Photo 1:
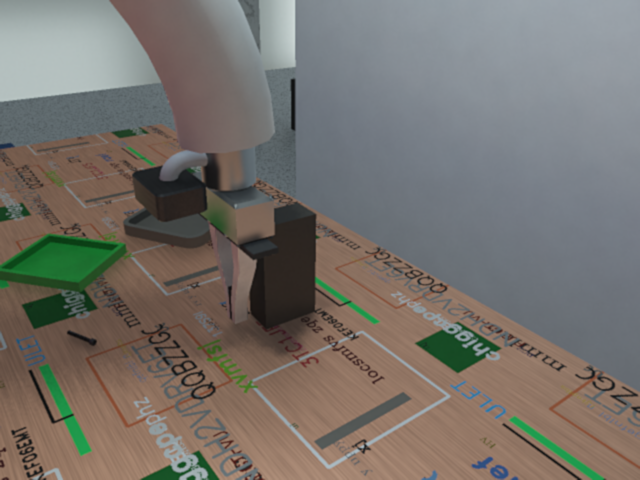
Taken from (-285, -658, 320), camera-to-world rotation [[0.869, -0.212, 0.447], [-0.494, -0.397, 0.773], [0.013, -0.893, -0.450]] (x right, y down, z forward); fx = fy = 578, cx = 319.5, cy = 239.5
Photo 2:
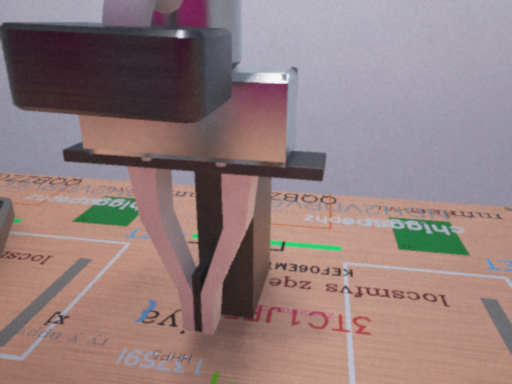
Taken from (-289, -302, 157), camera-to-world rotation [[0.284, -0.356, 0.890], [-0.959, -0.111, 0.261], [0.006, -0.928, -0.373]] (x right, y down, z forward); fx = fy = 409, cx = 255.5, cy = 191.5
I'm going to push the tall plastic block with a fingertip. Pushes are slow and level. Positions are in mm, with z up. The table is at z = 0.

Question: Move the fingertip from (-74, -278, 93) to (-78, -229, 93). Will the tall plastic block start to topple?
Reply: Yes.
